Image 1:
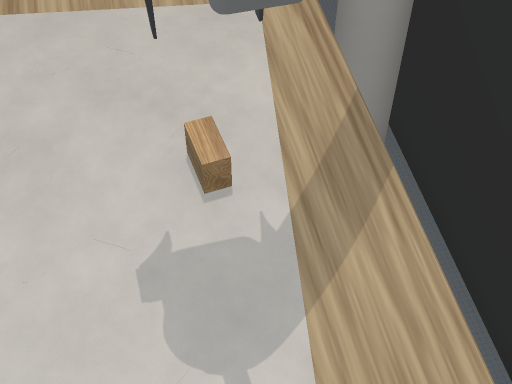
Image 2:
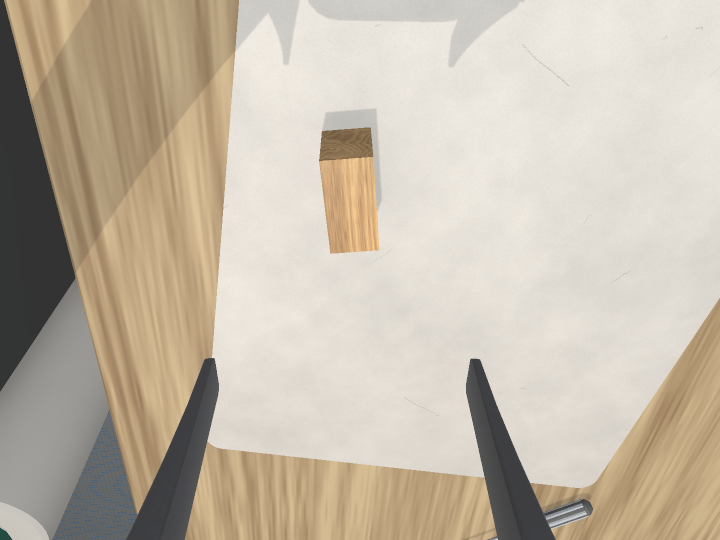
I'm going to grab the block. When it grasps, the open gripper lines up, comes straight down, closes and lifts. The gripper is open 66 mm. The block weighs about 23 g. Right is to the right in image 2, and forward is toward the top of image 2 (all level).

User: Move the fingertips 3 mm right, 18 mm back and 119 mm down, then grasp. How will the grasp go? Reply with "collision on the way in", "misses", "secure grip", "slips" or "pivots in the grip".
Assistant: misses

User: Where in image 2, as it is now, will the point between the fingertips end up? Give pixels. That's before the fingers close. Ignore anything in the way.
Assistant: [351, 213]

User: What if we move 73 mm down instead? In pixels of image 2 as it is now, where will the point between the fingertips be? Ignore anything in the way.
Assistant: [344, 232]

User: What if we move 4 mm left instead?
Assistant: [329, 373]

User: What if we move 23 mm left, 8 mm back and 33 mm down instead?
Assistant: [272, 318]

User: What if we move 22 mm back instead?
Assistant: [344, 428]

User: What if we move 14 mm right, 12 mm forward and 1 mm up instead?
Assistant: [399, 339]

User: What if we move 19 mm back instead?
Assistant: [344, 421]

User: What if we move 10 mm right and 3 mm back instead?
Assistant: [381, 379]
